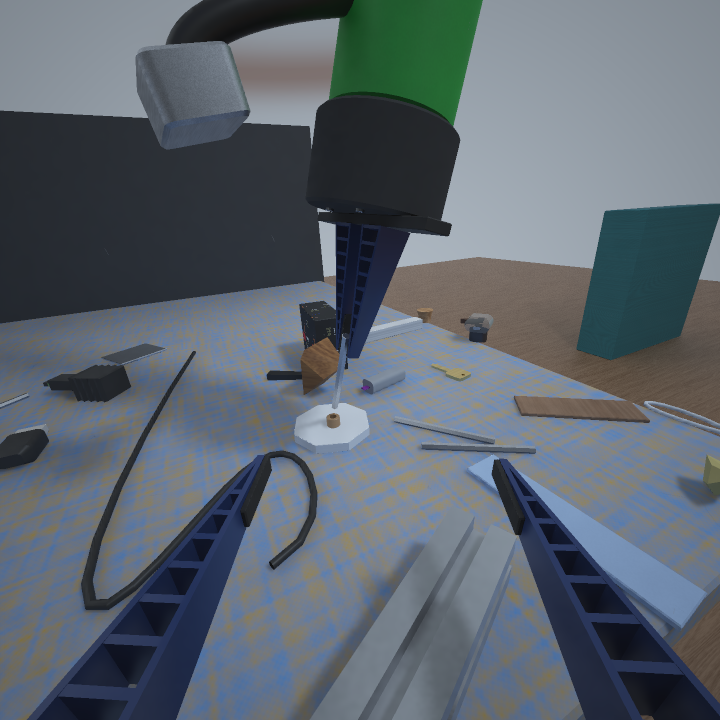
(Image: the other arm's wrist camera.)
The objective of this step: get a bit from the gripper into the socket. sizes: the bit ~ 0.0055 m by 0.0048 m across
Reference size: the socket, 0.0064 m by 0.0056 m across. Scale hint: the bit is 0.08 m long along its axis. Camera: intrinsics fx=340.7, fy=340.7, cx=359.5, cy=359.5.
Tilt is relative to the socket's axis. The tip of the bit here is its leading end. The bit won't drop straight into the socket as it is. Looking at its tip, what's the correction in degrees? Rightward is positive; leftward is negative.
+8°
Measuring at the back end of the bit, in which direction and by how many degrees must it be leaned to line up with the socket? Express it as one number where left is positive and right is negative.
+8°
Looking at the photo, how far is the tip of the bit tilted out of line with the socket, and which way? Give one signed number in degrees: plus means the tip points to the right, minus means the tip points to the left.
-8°
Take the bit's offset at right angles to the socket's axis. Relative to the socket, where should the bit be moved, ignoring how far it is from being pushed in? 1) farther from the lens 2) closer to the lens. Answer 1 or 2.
2
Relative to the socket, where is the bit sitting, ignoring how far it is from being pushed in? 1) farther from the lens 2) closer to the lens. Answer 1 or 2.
1
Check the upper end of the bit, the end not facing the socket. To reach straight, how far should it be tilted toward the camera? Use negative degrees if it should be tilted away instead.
-26°
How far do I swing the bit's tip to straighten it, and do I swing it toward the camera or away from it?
26°, toward the camera
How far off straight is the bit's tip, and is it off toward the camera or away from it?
26°, away from the camera
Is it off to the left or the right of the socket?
right
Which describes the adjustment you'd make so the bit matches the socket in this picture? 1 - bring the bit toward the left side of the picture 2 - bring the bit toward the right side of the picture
1
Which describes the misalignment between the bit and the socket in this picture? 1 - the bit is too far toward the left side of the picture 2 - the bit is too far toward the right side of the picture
2
